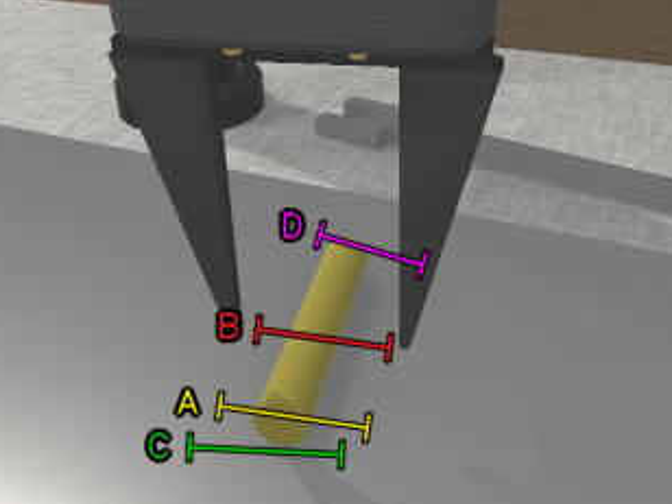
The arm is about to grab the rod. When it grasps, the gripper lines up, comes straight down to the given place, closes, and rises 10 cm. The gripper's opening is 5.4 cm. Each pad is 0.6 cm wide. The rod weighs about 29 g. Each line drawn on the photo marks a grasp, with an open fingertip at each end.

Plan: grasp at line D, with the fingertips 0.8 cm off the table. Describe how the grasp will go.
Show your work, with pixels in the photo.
Open fingertips: (320, 234) and (422, 265)
Way in: clear.
Between the pads: nothing. They close 0.6 cm to the side of it.
Answer: The fingers miss it, and close on air.
